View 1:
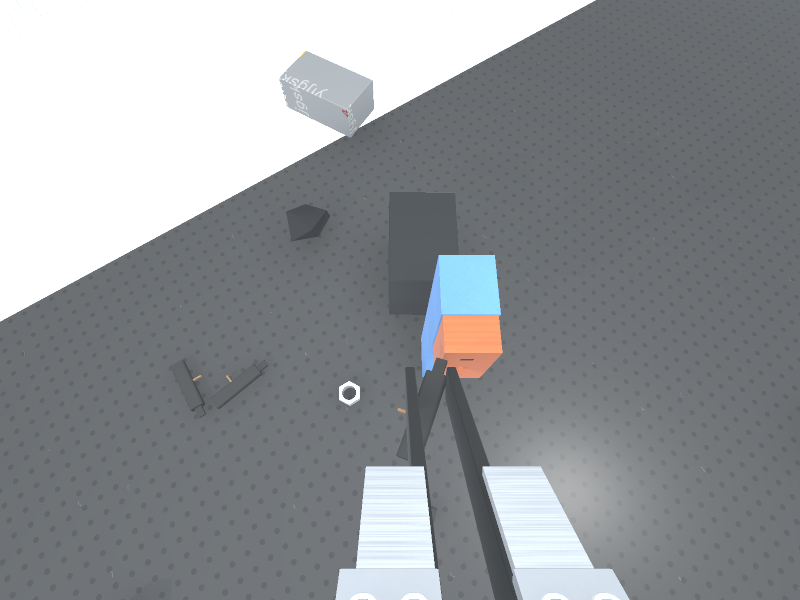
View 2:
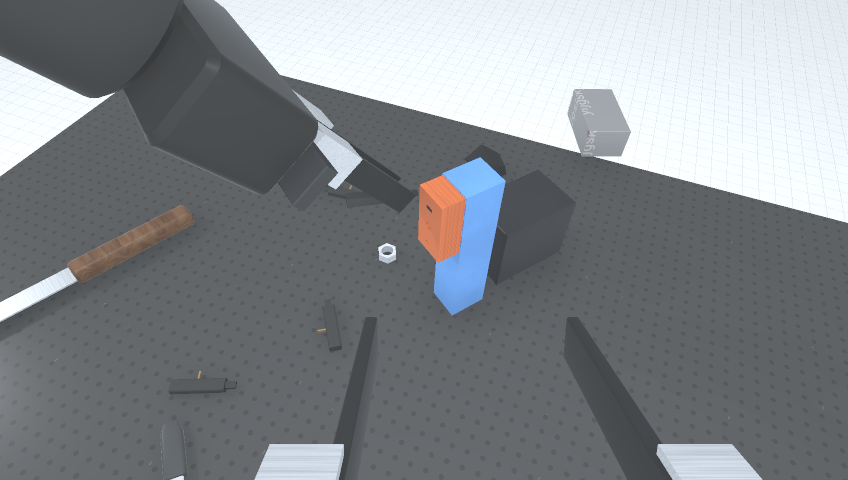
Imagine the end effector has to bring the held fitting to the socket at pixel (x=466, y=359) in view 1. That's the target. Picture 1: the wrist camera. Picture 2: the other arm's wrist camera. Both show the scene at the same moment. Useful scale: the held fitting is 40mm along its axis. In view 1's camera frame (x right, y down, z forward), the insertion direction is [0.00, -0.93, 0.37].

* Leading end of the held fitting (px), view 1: x=442, y=359
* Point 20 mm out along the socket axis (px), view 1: x=470, y=410
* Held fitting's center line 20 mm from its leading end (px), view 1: x=425, y=407
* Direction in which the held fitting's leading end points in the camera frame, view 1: [0.35, -0.86, 0.37]
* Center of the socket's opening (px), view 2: x=429, y=208
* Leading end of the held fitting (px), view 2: x=417, y=192
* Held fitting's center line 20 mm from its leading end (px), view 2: x=382, y=196
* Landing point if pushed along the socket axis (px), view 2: x=419, y=192
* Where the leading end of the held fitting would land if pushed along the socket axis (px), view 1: x=442, y=357
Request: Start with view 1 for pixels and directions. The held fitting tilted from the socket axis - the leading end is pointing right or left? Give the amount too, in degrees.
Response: 20° right
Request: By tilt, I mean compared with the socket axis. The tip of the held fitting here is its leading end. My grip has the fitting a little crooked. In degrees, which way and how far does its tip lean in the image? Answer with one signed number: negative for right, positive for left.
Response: -20°
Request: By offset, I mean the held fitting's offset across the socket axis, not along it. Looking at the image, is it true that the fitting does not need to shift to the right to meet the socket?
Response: No
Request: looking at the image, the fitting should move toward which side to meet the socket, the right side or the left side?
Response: the right side
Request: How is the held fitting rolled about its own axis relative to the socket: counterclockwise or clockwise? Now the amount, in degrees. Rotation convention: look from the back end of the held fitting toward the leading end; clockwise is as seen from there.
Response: Unclear from this view: somewhere between 6° counterclockwise and 43° counterclockwise. I'd look again from closer, or from another side.
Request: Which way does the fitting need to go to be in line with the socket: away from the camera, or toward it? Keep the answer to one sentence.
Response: It needs to go away from the camera.
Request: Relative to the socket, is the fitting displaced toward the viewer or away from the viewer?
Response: Toward the viewer
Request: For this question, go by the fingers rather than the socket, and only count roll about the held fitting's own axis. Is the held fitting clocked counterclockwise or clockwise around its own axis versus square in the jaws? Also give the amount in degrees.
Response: Hard to tell from this view: probably between 14° clockwise and 23° counterclockwise. A closer look or another angle would help.
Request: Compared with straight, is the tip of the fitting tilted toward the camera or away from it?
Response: The tip is tilted 5° away from the camera.
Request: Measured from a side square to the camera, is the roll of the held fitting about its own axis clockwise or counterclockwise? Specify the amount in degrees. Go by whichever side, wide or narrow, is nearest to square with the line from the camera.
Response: Hard to tell from this view: probably between 0° and 40° counterclockwise. I'd look again from closer, or from another side.
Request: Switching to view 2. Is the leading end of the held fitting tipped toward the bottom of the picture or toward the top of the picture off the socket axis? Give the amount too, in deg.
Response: 17° down
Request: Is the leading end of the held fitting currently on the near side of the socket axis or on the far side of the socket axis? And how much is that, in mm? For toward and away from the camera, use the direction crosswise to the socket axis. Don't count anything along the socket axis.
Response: 3.4 mm to the far side
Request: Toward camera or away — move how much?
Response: 3.4 mm toward the camera.
